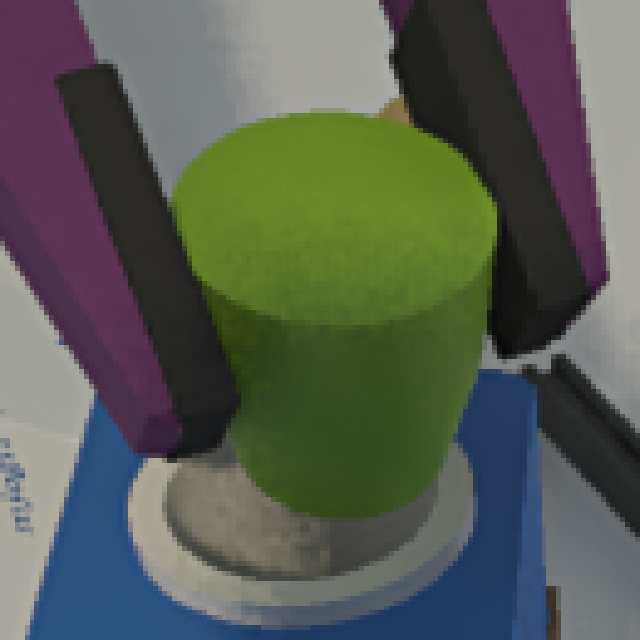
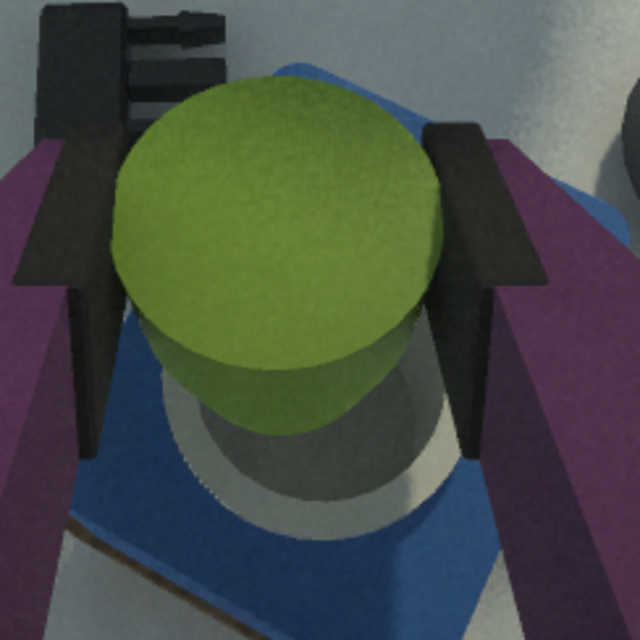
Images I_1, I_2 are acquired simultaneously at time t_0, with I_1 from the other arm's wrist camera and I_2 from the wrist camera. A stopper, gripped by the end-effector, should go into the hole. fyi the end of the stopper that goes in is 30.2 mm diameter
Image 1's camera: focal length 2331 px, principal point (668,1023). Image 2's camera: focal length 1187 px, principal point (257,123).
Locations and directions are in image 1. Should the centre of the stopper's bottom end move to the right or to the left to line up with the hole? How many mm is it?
Left, 5.2 mm

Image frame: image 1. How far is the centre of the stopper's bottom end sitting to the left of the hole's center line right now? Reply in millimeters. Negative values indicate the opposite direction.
-5.2

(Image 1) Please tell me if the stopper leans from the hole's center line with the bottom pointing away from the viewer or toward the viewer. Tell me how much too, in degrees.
Away, 8 degrees

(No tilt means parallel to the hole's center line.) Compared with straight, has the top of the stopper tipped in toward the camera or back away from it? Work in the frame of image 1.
It has tipped 8 degrees in toward the camera.

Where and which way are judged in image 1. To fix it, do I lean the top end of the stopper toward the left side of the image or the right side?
Left side

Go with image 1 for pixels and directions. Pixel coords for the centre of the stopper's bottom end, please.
(342,444)

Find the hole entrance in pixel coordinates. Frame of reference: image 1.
(301,493)

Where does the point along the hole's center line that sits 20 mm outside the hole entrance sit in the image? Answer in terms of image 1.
(276,337)

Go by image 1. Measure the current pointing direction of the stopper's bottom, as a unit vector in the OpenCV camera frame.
[-0.09, 0.54, 0.84]

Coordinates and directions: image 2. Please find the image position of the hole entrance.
(320,370)

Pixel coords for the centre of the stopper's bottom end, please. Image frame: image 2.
(280,340)

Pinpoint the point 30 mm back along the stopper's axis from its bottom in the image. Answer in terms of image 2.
(275,213)

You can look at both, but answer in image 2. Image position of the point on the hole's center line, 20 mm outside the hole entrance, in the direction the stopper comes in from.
(329,326)

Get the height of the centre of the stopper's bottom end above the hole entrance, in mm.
6.3 mm

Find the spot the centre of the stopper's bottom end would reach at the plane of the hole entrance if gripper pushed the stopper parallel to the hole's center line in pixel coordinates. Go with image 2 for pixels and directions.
(280,353)

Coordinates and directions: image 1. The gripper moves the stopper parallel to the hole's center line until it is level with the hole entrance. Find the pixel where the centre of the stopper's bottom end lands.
(348,490)

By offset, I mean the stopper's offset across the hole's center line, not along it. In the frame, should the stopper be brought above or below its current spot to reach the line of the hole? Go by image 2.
Below

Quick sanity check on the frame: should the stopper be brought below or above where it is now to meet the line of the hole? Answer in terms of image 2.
Below
